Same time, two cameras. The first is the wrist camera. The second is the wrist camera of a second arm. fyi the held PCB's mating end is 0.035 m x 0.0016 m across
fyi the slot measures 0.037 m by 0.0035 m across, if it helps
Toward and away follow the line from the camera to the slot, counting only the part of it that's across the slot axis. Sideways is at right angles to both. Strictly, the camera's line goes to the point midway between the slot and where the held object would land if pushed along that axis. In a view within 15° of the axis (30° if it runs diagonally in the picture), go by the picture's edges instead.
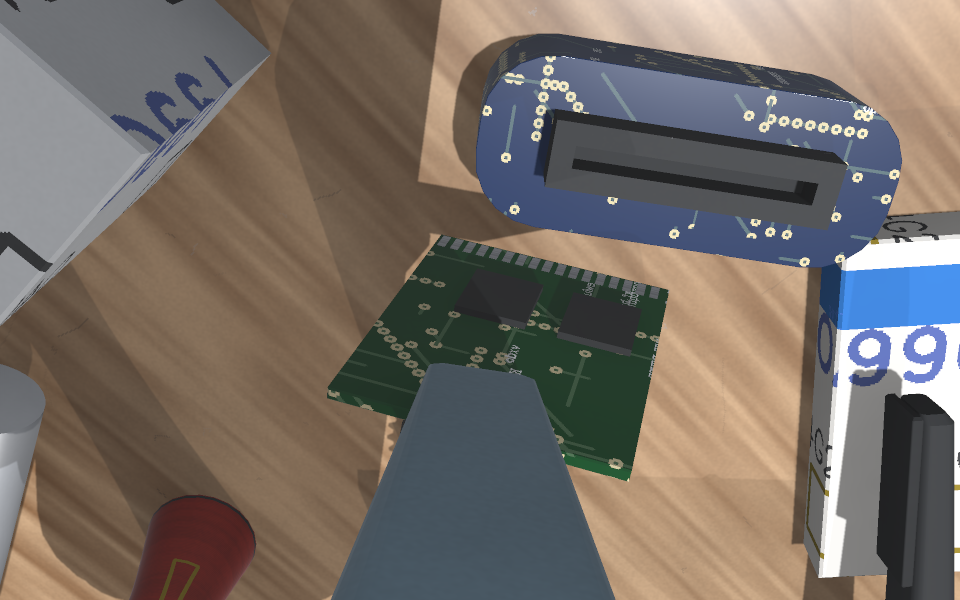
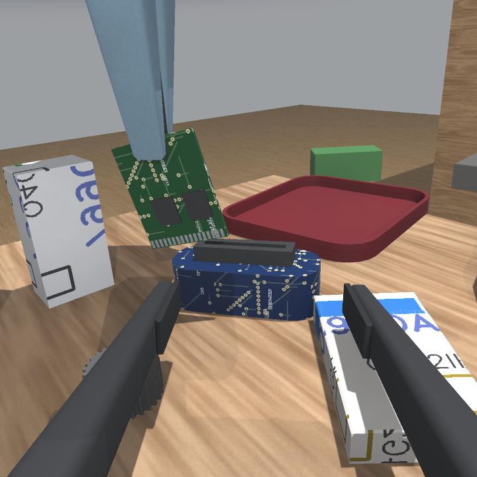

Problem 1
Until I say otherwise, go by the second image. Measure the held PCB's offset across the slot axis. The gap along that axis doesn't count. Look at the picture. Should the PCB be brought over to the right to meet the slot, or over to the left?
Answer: right

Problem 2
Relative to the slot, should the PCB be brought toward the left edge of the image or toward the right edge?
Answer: It should be brought toward the right edge.

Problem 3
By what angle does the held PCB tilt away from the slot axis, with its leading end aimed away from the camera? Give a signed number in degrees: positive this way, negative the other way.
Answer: 1

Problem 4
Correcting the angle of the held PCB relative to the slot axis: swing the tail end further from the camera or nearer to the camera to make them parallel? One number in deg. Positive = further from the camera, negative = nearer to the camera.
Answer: 1

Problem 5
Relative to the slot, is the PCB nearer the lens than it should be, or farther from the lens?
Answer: Nearer

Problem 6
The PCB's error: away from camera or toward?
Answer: Toward the camera.
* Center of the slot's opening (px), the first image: [695, 176]
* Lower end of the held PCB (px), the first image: [552, 265]
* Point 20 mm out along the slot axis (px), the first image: [721, 220]
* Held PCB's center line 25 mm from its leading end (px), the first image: [515, 346]
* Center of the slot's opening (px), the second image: [244, 244]
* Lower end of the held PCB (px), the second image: [190, 242]
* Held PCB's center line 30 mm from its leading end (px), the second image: [164, 175]
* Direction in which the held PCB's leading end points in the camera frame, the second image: [0.29, 0.87, 0.40]
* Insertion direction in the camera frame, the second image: [0.05, 0.92, 0.38]
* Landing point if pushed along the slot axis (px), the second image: [191, 256]
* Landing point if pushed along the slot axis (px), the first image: [550, 250]

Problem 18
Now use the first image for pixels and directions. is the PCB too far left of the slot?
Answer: yes

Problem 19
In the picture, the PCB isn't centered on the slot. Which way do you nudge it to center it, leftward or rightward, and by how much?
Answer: Rightward, 24.1 mm
